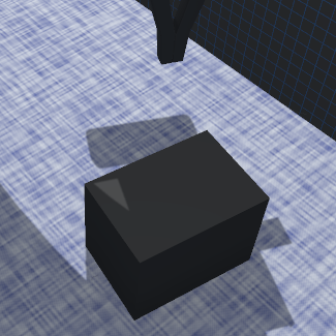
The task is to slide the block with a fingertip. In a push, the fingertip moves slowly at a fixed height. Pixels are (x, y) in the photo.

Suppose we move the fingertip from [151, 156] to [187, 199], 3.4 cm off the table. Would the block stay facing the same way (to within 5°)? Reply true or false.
false
